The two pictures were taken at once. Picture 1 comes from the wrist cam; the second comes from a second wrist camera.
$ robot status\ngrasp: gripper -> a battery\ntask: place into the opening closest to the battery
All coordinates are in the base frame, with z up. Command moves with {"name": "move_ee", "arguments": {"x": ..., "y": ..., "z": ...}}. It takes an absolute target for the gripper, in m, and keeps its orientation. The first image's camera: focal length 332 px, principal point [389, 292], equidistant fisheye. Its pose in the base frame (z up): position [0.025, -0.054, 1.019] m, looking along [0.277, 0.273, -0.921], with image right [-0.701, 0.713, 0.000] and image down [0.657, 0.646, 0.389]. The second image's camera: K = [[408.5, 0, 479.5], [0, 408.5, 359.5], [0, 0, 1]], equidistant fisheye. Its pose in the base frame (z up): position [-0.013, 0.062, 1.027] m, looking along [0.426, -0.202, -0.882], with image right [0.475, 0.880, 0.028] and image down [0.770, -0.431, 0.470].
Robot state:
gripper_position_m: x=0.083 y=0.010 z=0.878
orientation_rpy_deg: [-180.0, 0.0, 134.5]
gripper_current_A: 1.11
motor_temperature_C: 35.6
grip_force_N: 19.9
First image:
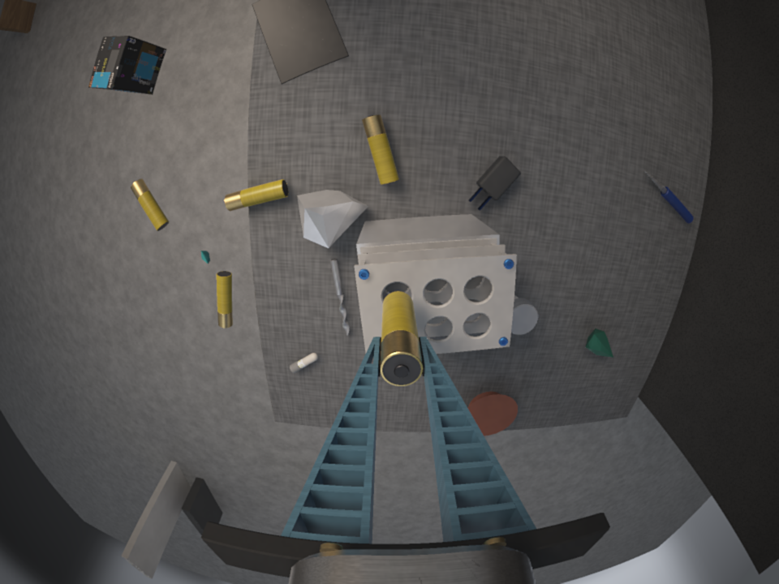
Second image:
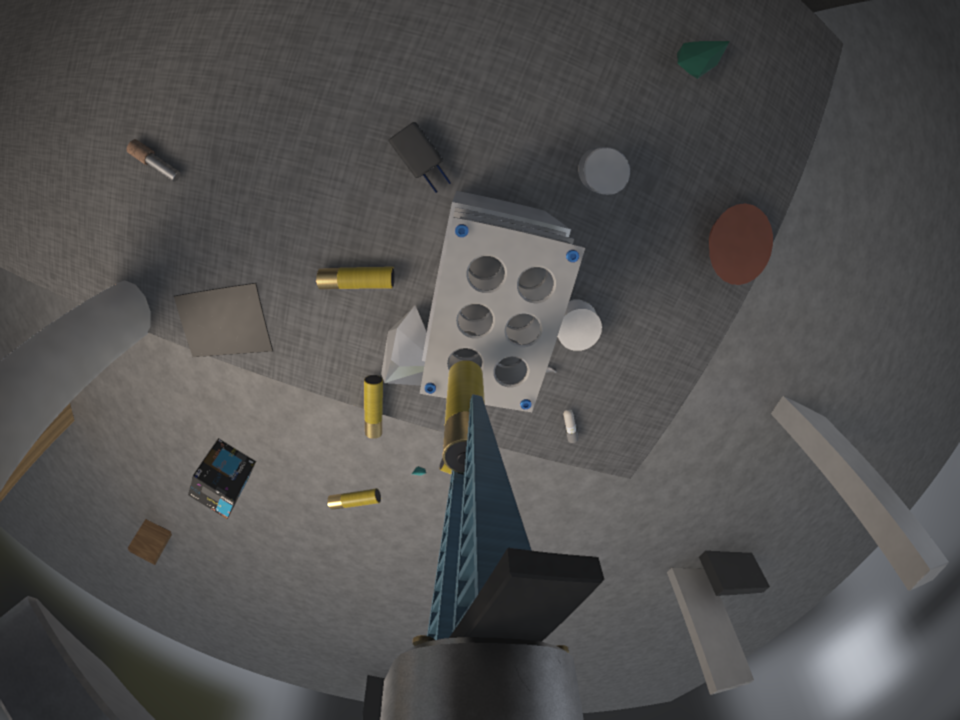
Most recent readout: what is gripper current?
1.11 A
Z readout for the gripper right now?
0.878
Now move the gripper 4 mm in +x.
{"name": "move_ee", "arguments": {"x": 0.087, "y": 0.010, "z": 0.878}}
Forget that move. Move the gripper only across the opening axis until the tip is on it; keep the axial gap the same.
{"name": "move_ee", "arguments": {"x": 0.083, "y": 0.010, "z": 0.878}}
